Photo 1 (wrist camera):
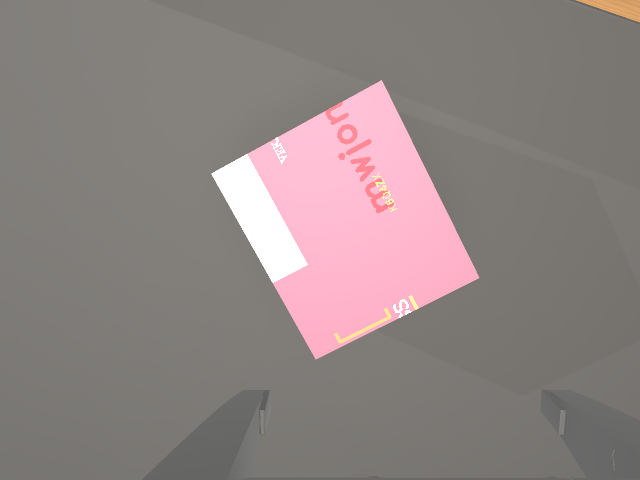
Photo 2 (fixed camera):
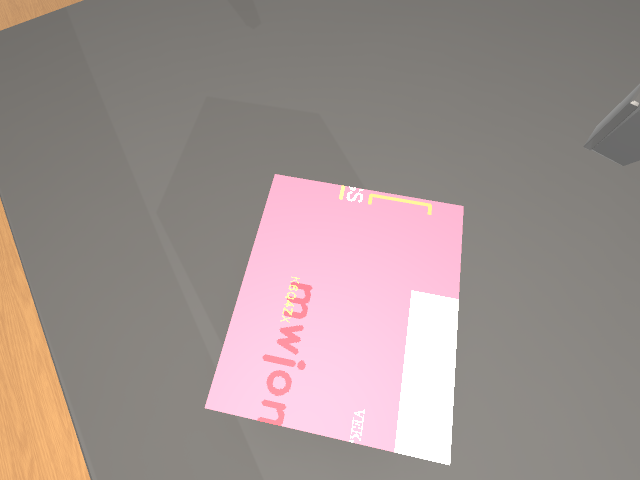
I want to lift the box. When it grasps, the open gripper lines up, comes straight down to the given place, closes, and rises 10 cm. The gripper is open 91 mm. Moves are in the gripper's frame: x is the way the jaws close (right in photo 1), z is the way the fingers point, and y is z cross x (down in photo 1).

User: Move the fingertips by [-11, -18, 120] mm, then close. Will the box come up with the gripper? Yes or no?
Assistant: No

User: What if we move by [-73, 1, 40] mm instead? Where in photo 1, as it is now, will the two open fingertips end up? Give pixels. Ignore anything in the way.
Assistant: [106, 355] and [323, 355]

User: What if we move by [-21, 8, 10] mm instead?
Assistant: [216, 408] and [468, 408]

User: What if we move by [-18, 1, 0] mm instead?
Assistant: [218, 403] and [487, 403]

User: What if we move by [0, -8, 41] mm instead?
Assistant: [280, 335] and [500, 334]
